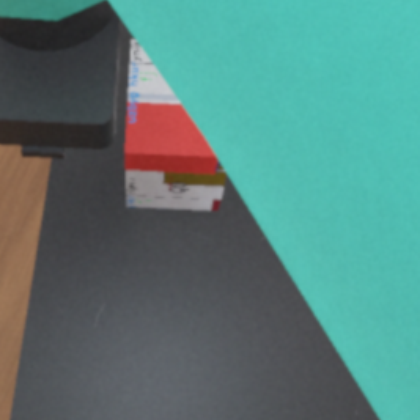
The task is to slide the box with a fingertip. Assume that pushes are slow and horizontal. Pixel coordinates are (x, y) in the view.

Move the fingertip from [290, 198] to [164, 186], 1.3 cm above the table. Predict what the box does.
It slides, and turns clockwise by about 25° (seen from above).
